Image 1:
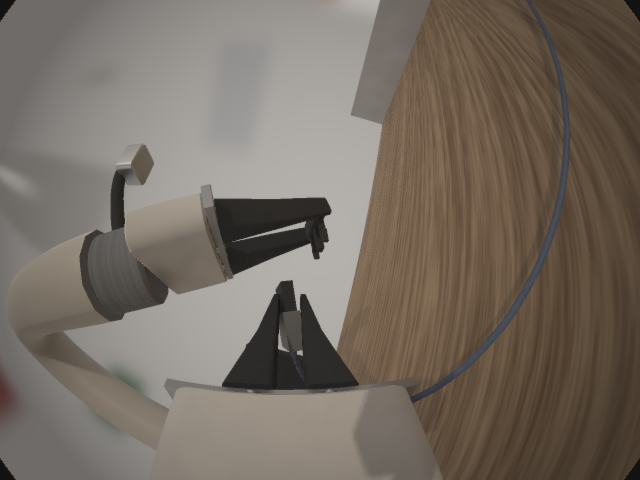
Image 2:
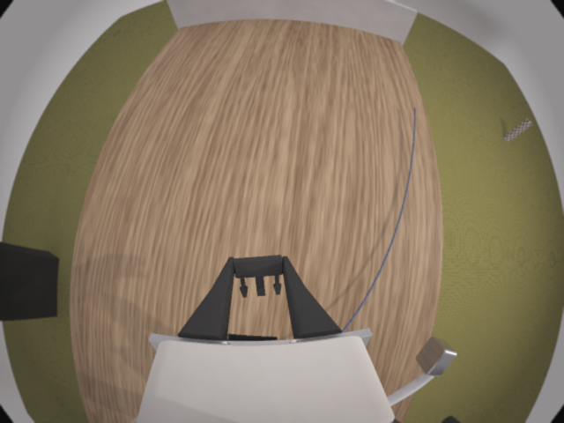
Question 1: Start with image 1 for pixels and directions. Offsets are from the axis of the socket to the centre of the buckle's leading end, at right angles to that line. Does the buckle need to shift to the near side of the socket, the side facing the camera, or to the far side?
near

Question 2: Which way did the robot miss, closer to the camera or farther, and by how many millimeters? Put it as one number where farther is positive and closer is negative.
+1.7 mm

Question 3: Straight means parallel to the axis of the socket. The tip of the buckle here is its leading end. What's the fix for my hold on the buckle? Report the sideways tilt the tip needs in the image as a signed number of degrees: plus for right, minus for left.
-2.1°

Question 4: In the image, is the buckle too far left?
No

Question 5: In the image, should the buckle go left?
Yes

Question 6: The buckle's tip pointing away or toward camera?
toward

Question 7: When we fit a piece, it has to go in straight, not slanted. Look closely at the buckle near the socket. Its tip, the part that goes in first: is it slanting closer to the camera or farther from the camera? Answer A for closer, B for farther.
A

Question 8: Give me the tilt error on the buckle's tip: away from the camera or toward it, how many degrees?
Toward the camera, 10.4°
